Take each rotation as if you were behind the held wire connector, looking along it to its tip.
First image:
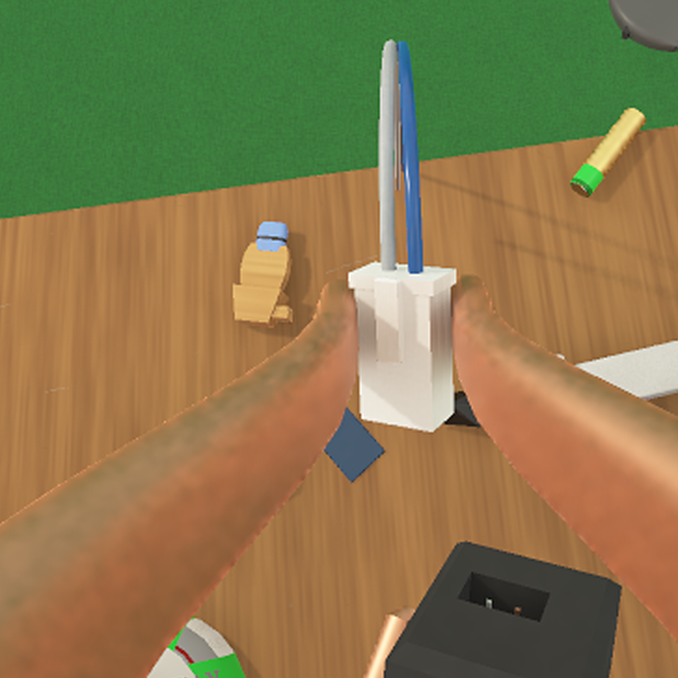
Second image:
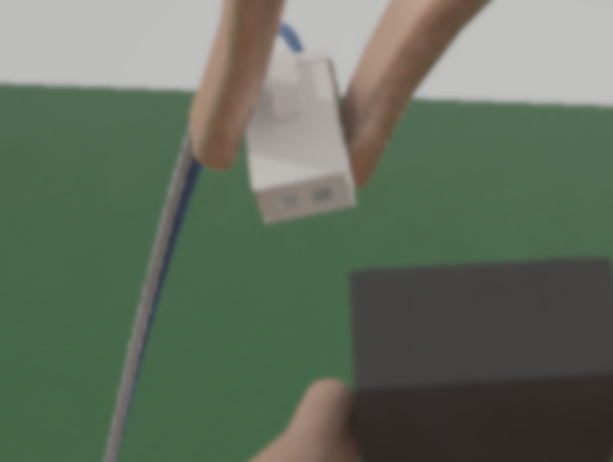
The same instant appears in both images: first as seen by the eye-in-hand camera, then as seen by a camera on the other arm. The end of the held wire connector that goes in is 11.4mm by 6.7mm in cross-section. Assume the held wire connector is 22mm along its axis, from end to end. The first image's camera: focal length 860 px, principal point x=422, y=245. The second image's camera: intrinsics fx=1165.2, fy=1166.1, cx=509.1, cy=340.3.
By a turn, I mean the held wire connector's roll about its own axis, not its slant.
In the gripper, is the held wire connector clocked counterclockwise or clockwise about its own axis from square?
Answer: Clockwise
